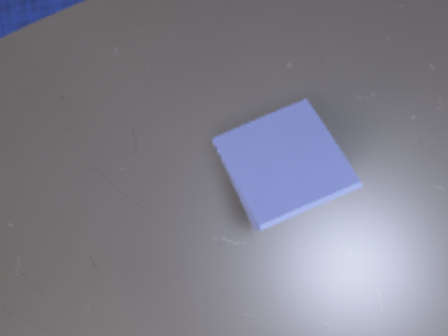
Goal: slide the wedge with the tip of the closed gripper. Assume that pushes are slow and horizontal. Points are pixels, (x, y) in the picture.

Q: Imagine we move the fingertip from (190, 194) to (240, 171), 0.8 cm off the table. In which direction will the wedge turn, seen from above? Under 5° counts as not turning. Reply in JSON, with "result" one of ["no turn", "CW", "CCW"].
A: {"result": "CW"}

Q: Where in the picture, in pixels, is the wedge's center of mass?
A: (289, 174)

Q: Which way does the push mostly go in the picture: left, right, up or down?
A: right
